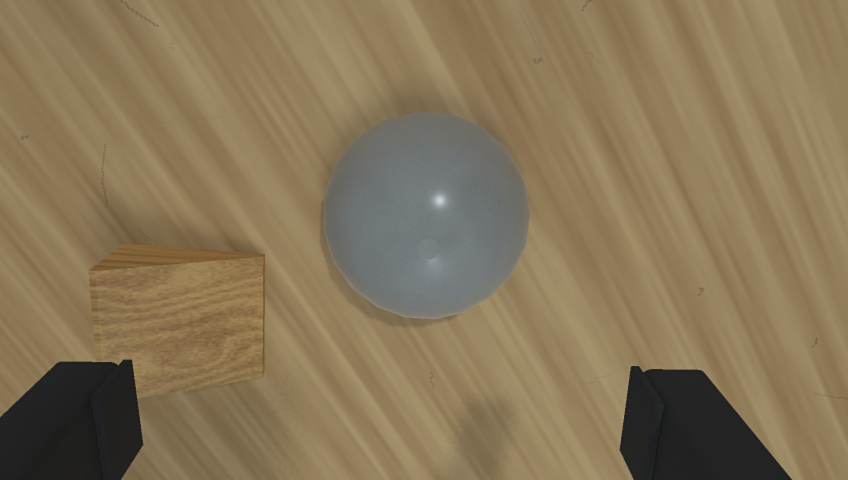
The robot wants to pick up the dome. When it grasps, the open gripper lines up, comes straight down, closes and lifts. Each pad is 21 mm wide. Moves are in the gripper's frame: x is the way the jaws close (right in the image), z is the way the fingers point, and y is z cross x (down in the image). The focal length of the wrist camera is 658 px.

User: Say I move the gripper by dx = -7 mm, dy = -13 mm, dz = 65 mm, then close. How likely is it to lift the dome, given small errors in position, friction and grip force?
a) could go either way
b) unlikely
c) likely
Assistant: b
